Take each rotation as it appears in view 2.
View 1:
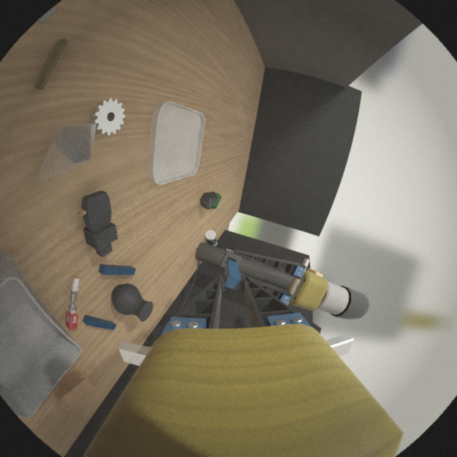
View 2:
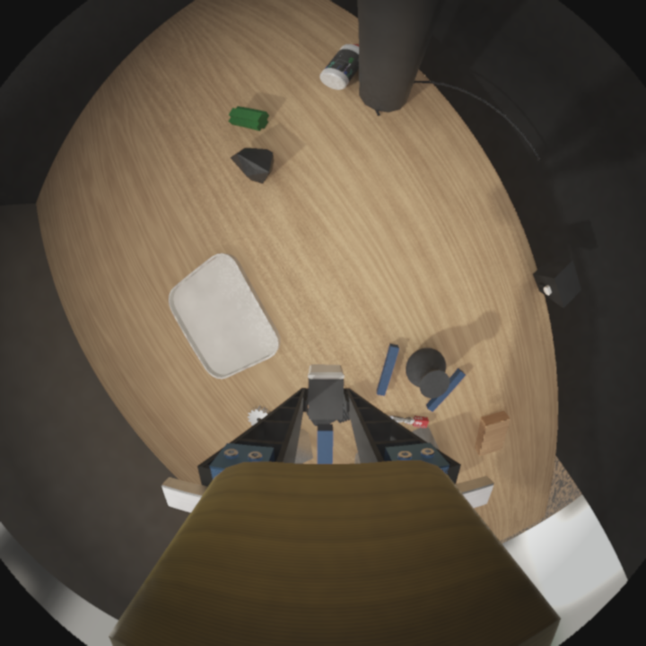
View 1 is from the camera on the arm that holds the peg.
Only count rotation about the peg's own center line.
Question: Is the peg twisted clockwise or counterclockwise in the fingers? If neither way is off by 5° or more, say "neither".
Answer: Counterclockwise

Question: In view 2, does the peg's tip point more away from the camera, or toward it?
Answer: Toward

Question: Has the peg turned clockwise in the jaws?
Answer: No
